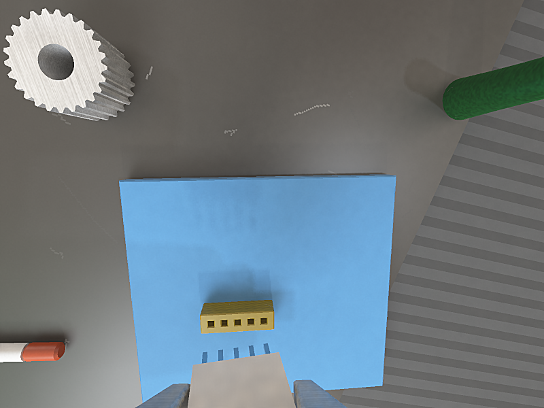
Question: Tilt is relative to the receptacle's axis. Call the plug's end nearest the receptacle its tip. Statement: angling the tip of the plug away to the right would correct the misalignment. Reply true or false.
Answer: true
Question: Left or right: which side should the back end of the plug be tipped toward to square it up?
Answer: Left
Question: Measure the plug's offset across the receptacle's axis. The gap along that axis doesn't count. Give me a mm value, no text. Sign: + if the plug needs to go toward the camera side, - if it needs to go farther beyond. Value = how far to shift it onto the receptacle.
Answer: 1.1
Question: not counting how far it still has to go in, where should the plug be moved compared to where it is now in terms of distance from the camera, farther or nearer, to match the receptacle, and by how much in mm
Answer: nearer, 1.1 mm
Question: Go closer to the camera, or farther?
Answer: Closer.
